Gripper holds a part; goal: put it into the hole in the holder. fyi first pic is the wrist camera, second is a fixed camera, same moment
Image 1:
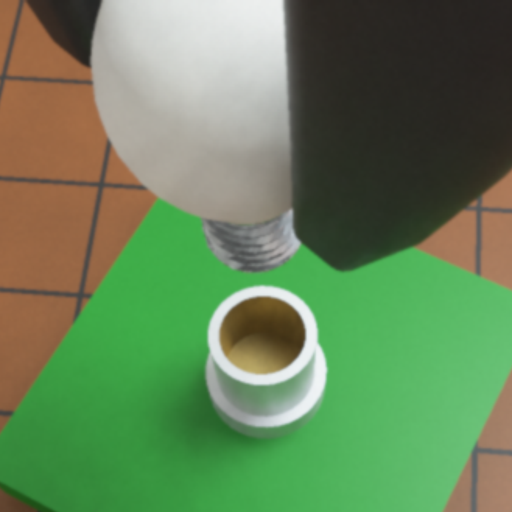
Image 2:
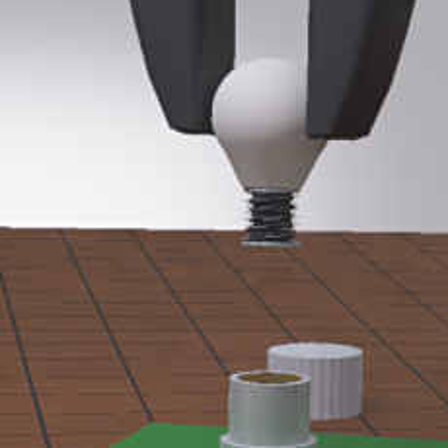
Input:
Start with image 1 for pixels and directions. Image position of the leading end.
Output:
[255, 229]

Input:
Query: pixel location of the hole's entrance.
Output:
[262, 334]

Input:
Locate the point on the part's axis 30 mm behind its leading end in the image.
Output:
[234, 82]

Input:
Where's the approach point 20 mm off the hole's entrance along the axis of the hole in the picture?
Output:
[257, 273]

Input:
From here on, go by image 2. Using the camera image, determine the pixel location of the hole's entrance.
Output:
[270, 378]

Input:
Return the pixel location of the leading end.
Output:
[270, 246]

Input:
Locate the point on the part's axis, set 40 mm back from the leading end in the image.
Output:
[273, 78]

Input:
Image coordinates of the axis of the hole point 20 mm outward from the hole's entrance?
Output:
[271, 295]

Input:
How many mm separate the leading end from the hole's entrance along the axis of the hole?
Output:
32.0 mm

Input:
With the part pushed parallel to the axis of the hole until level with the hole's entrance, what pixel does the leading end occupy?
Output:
[268, 377]

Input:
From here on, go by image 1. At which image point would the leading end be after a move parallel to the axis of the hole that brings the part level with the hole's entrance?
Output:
[264, 335]

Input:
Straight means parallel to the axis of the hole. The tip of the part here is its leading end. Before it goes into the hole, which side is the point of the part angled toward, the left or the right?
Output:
It's angled toward the right.

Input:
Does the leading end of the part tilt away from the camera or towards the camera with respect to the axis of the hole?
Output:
away

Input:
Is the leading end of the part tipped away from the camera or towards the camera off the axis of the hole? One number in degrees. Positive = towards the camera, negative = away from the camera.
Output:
-5
